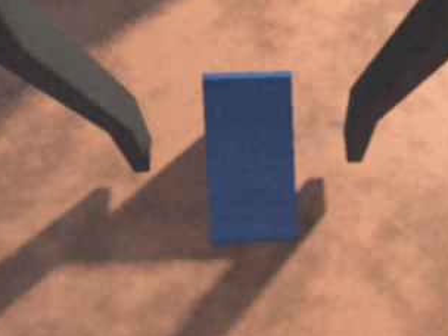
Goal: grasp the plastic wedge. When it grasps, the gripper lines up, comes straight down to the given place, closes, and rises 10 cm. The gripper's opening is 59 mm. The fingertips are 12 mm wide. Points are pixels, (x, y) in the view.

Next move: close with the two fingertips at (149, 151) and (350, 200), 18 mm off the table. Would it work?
No
